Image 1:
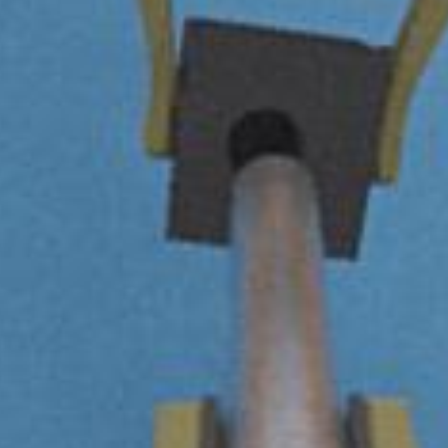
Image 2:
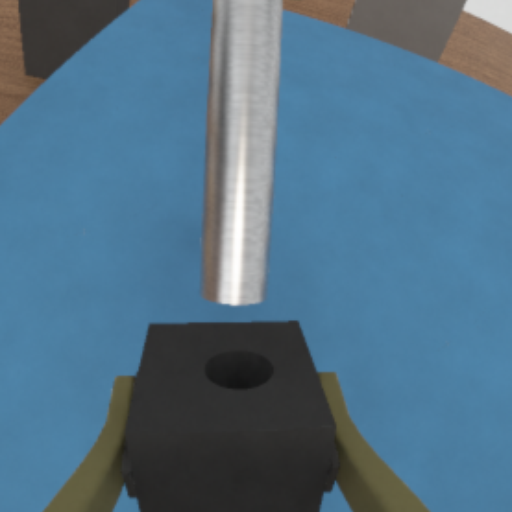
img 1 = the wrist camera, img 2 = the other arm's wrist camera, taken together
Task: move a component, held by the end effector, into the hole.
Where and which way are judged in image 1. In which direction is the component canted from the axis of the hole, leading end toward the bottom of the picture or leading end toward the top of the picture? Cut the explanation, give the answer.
Up
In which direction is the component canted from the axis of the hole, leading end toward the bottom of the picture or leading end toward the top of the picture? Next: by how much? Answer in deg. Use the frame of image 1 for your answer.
Up, 9 degrees
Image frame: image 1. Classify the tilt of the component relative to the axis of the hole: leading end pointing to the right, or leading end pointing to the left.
Right
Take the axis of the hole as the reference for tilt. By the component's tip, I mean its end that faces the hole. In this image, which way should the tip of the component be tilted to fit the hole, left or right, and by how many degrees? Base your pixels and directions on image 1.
Left, 4 degrees
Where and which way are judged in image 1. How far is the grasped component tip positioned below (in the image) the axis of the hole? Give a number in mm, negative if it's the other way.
6.2
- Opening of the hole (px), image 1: [265, 146]
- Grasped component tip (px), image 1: [274, 193]
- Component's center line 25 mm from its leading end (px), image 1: [276, 248]
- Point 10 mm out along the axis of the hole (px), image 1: [269, 155]
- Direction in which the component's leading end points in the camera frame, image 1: [-0.02, -0.33, 0.94]
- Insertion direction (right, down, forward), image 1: [-0.09, -0.17, 0.98]
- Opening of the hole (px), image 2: [238, 368]
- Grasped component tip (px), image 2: [233, 294]
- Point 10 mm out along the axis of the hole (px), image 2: [239, 335]
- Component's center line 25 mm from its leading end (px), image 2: [238, 193]
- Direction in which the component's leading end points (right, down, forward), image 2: [-0.05, 0.98, 0.18]
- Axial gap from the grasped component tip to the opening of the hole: 18.0 mm
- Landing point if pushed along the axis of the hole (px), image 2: [232, 356]
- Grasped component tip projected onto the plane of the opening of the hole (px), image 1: [266, 172]
